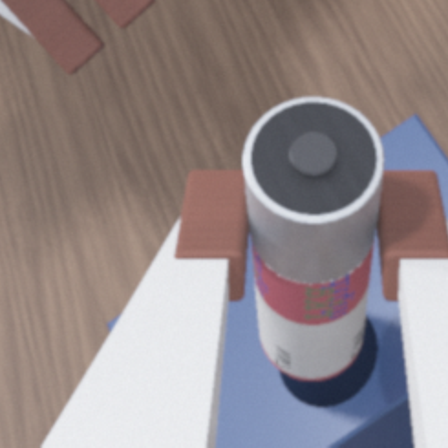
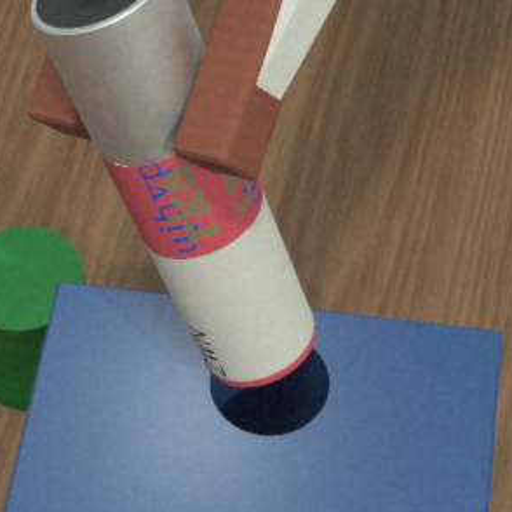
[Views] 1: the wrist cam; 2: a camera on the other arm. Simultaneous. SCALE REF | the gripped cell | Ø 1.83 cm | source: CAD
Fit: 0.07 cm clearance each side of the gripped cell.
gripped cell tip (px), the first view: [311, 329]
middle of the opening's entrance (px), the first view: [327, 352]
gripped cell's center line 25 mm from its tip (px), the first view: [312, 274]
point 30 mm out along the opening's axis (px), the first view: [262, 297]
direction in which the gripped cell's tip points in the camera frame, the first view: [0.00, 0.57, 0.82]
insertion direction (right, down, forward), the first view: [0.37, 0.53, 0.76]
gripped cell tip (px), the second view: [260, 343]
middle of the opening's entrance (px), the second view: [269, 382]
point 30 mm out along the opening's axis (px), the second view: [271, 277]
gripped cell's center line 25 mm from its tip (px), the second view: [207, 226]
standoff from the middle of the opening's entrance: 11.5 mm
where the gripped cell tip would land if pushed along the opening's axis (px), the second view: [260, 380]
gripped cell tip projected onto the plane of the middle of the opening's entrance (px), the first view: [334, 349]

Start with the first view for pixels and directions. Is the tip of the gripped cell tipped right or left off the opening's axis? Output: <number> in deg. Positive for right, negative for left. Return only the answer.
-22

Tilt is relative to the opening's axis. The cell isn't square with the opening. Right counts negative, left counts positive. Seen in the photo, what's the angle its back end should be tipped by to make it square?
22°

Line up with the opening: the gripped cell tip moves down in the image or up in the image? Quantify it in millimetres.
0.5 mm down

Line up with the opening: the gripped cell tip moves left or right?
left

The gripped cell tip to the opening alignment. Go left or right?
left

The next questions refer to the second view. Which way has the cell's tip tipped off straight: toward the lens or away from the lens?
Toward the lens, by 12°.

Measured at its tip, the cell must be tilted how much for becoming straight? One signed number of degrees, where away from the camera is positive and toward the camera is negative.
+12°
